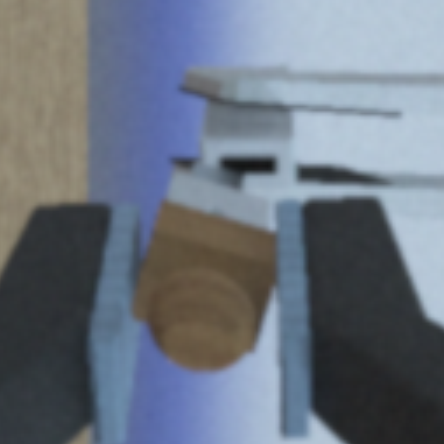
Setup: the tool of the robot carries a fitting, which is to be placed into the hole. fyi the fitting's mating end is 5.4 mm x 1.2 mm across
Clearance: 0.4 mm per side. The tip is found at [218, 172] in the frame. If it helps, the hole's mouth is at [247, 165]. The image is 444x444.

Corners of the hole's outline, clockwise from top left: [219, 157], [276, 156], [276, 173], [219, 175]
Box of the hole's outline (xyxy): [219, 156, 276, 175]
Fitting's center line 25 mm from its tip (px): [211, 232]
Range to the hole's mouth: 18.4 cm
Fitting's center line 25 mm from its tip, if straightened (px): [211, 232]
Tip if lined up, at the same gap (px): [247, 170]
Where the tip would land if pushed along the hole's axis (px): [218, 167]
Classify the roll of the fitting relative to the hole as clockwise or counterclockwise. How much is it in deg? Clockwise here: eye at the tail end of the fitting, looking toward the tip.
Clockwise, 18 degrees
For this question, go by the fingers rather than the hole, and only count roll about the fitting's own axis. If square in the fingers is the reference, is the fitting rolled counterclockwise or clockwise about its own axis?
Clockwise
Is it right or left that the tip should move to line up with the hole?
Right
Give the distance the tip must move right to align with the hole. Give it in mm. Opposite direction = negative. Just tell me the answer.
3.1
